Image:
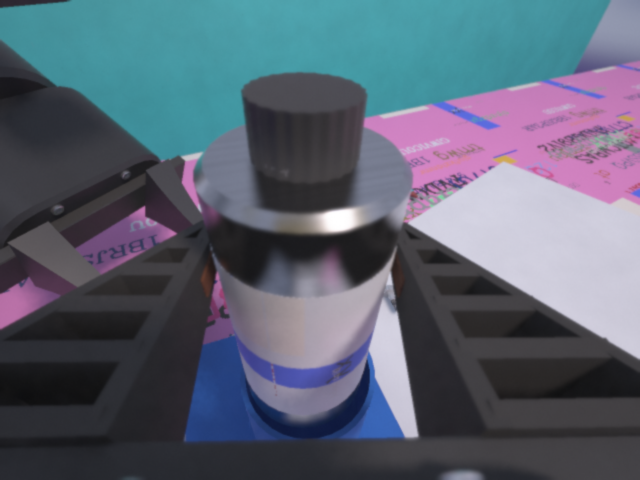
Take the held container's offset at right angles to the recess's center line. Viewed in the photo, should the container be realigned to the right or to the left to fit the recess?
Right

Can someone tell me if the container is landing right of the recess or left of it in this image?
It's landing left of it.

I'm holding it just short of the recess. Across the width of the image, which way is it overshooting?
To the left.
